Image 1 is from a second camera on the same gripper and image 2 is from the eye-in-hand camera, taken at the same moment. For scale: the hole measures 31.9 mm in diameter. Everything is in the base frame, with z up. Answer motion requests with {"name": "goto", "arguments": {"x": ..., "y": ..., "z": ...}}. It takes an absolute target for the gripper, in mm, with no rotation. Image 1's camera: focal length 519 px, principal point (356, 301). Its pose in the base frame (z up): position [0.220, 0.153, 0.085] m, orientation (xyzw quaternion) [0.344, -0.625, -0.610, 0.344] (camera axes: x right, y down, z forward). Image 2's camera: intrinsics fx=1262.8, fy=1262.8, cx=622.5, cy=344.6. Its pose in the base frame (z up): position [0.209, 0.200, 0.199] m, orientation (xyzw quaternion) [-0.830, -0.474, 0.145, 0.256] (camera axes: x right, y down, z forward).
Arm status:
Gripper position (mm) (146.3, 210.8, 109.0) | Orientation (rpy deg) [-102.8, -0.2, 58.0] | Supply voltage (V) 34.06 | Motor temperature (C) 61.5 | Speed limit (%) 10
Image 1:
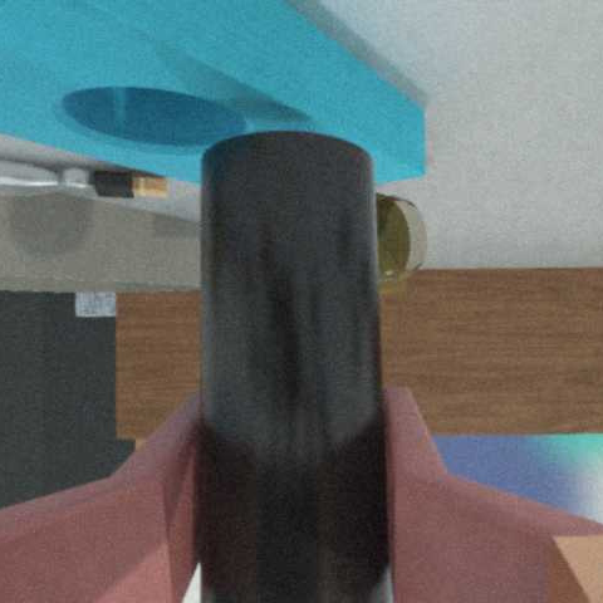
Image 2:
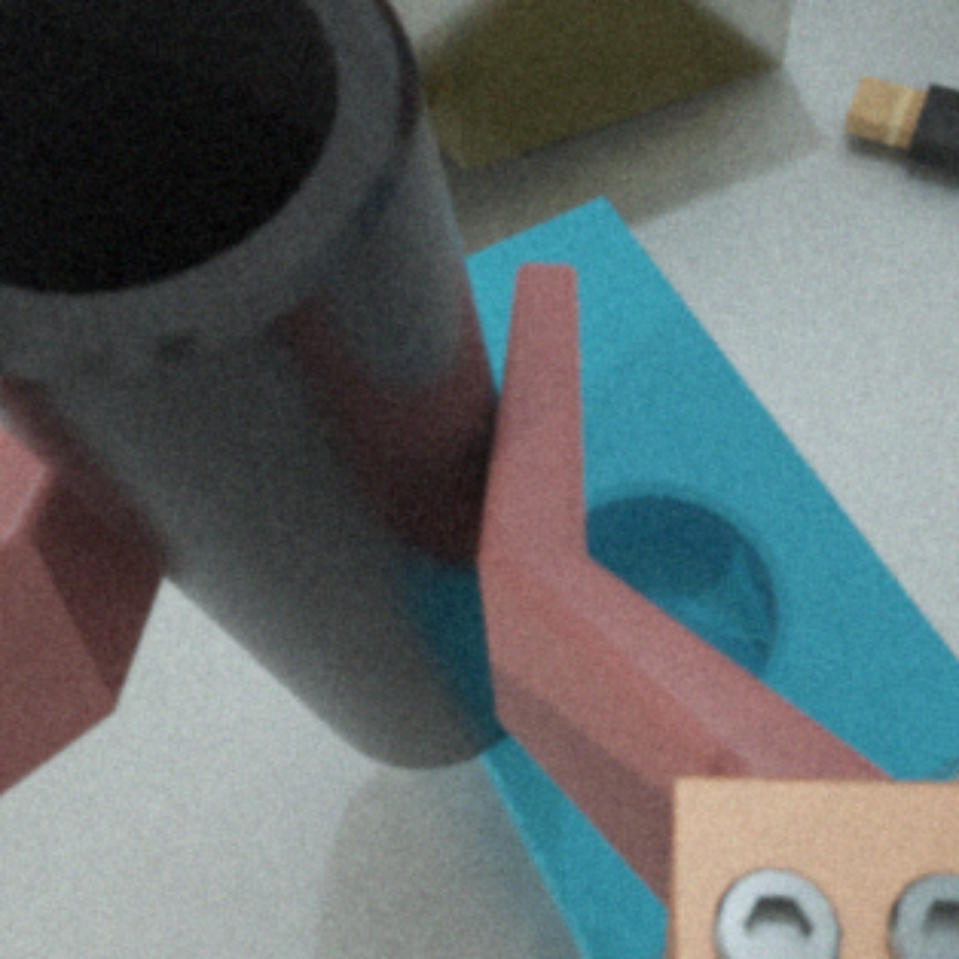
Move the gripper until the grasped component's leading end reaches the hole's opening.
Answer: {"name": "goto", "arguments": {"x": 151.6, "y": 237.2, "z": 98.3}}

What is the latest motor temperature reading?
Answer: 61.5 C
